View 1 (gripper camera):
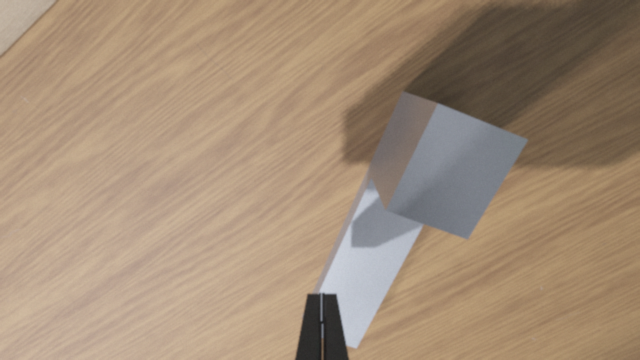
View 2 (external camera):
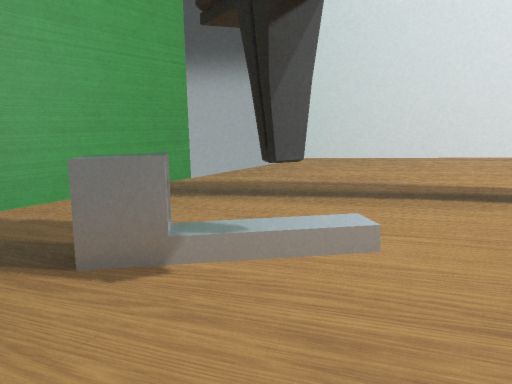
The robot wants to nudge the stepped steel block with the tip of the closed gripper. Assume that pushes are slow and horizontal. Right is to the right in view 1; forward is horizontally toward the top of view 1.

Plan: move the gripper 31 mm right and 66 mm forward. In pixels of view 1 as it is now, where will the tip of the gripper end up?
[414, 144]

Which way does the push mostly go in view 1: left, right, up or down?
up

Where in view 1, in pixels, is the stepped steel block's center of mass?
[400, 205]

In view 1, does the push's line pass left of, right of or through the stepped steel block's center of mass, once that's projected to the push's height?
Left of it

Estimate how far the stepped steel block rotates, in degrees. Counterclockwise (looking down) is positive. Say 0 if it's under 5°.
-23

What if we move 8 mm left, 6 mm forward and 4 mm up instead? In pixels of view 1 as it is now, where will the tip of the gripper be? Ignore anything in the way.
[300, 300]
